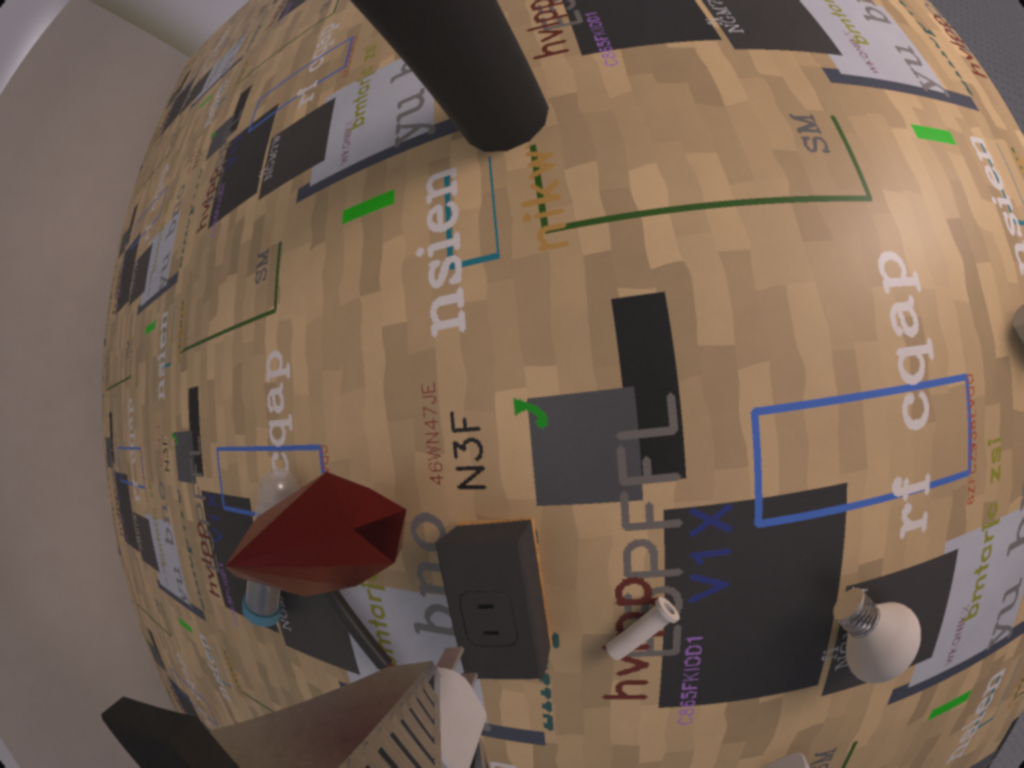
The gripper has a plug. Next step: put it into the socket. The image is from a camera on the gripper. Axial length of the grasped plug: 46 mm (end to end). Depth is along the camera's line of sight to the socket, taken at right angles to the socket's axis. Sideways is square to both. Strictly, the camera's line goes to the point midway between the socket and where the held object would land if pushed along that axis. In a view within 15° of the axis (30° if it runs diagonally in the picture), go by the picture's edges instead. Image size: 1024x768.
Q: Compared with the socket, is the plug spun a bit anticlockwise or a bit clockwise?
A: anticlockwise

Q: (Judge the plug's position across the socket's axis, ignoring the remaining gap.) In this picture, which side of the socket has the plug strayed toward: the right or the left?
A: It has strayed toward the left.

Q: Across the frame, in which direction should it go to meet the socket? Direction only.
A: right

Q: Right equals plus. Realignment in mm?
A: 0.9 mm

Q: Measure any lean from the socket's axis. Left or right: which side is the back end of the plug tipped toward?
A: Right

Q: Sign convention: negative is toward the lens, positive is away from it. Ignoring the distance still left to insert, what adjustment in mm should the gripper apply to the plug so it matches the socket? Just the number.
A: -1.6

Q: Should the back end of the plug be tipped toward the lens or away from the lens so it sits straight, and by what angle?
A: Toward the lens, 6.3°

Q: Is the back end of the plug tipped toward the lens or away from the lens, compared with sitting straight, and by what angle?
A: Away from the lens, 6.3°

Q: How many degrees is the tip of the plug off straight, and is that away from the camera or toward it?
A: 6.3°, toward the camera
